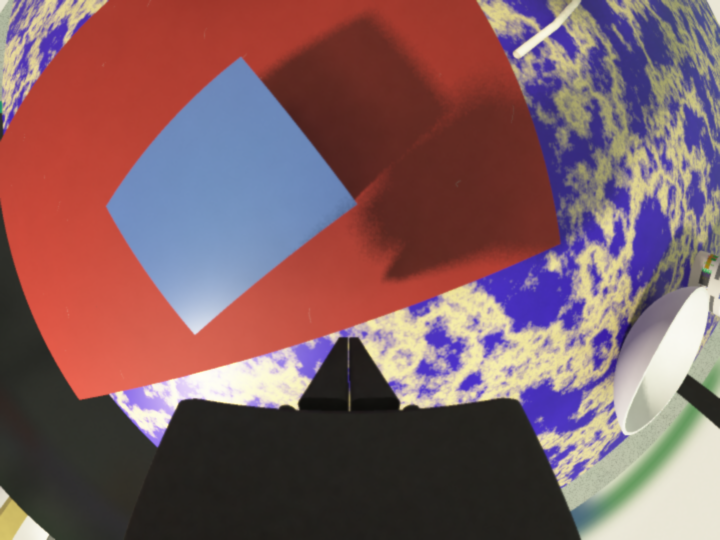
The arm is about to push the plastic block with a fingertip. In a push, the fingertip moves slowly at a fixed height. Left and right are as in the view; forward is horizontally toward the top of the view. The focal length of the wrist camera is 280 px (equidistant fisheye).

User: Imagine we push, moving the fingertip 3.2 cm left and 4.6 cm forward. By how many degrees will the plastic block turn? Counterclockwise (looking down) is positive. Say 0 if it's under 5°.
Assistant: 0

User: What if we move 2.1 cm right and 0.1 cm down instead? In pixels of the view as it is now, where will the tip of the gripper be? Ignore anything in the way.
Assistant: [397, 337]

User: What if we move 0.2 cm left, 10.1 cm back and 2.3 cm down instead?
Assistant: [348, 446]

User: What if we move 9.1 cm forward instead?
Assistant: [347, 116]

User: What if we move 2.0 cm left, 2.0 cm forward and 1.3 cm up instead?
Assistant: [293, 309]
